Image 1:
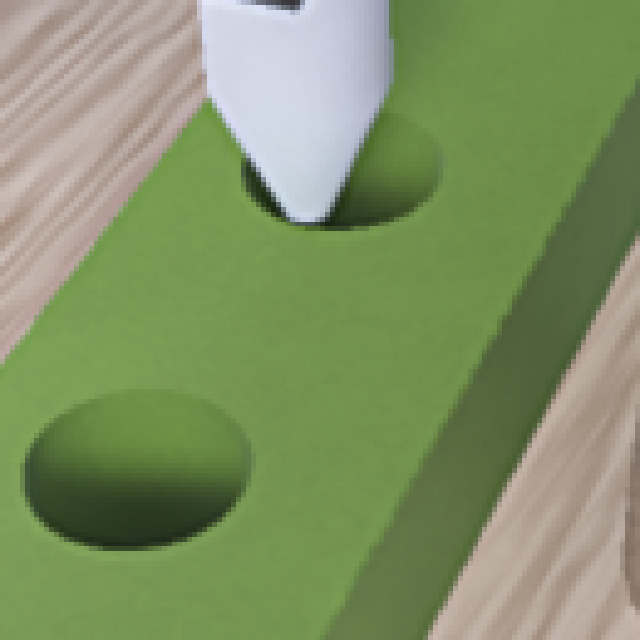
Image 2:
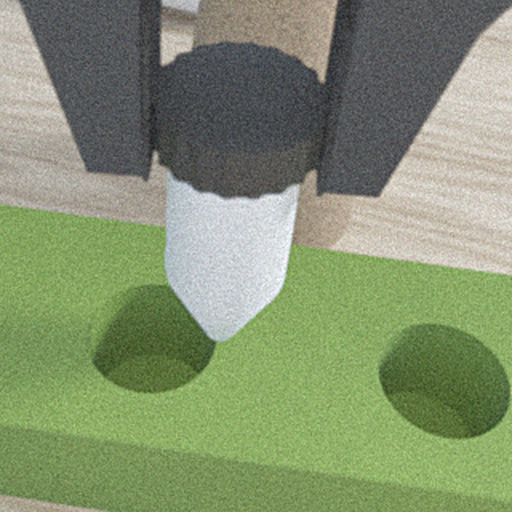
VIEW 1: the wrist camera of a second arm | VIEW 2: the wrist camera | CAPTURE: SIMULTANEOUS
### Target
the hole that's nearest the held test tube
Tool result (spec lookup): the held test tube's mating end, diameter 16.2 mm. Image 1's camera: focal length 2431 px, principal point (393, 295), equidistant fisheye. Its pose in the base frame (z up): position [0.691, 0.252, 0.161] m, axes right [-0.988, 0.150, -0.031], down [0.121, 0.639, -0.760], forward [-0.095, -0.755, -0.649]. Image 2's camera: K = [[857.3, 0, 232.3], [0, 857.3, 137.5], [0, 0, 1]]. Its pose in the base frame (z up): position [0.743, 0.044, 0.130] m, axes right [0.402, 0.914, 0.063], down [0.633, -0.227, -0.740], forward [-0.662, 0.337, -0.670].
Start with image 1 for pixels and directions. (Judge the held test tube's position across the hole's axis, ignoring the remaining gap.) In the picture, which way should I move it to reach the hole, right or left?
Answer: right
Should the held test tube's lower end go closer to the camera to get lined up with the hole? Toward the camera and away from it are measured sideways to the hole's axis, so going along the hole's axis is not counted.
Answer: No
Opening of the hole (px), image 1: (343, 166)
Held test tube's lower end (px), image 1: (307, 207)
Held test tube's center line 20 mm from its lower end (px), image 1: (295, 25)
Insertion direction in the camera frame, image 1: [0.03, 0.76, 0.65]
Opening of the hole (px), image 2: (152, 335)
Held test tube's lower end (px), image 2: (219, 329)
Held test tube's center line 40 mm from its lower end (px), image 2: (238, 125)
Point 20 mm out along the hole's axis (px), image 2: (152, 247)
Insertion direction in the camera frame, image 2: [-0.06, 0.74, 0.67]
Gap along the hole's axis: 3 mm
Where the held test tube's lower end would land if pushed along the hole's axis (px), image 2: (218, 340)
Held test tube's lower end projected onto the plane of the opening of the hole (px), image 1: (309, 230)
